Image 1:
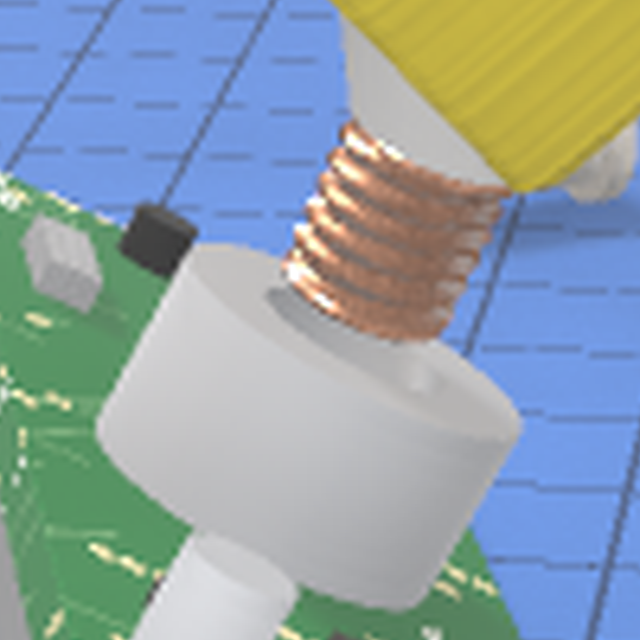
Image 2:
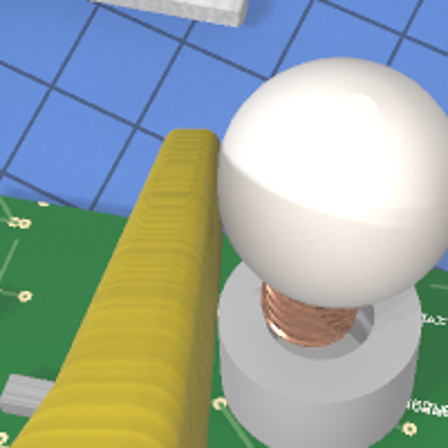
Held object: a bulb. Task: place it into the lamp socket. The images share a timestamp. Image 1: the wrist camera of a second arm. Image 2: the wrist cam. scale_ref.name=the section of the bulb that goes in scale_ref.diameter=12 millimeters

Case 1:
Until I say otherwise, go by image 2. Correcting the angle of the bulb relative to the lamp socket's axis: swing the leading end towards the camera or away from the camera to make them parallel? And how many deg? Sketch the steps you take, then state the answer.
Leading end at (308, 304)
30 mm back along its center line: (344, 165)
If it were straight, that would be at (314, 132)
The difference has a component of 29.1 px towards the camera
At about 7.33 px/mm, that's 29.1 / 7.33 = 4.0 mm
Its rear end leans asin(4.0 / 30) = 8° that way, so its leading end points away from the camera
=> towards, 8°
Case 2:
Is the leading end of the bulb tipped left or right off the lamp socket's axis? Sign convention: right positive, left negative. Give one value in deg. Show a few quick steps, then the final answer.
Leading end at (308, 304)
30 mm back along its center line: (344, 165)
If it were straight, that would be at (314, 132)
The difference has a component of 31.2 px right
At about 9.94 px/mm, that's 31.2 / 9.94 = 3.1 mm
Its rear end leans asin(3.1 / 30) = 6° that way, so its leading end points left
=> -6
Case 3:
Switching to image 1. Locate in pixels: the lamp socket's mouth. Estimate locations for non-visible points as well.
(355, 339)
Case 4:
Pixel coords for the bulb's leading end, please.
(362, 298)
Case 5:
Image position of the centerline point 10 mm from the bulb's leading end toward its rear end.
(424, 165)
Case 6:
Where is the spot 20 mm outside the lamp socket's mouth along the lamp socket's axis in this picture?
(508, 69)
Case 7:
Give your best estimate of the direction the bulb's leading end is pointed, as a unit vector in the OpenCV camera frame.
[-0.32, 0.78, 0.53]
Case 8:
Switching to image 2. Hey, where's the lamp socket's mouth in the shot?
(319, 313)
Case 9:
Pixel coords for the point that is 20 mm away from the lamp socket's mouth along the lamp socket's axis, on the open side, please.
(324, 207)
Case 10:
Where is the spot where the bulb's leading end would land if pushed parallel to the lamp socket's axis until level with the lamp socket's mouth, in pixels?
(308, 315)
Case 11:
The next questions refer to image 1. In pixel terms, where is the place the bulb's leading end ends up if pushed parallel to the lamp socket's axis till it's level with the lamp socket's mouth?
(344, 329)
